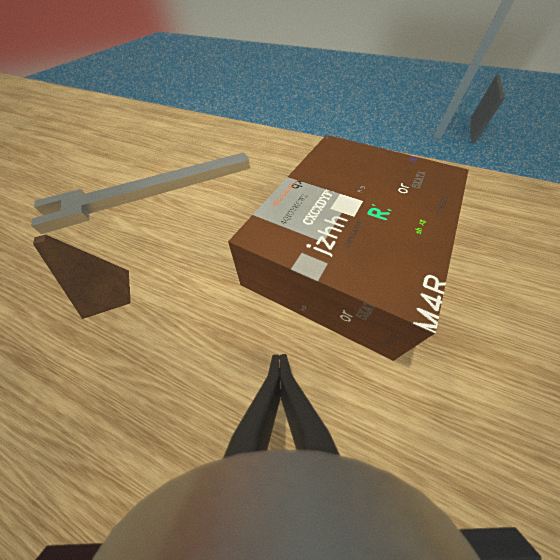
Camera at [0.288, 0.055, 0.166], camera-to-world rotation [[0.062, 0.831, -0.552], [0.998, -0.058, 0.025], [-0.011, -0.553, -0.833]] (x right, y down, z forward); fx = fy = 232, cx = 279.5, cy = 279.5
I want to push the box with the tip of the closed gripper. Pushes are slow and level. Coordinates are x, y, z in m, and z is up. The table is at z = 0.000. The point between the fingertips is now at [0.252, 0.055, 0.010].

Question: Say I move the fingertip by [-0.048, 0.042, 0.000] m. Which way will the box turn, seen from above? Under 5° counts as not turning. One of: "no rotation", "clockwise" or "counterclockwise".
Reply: no rotation

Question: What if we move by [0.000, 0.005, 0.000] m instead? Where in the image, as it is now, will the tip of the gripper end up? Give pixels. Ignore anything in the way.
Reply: [287, 365]

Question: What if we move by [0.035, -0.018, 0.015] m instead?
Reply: [248, 431]
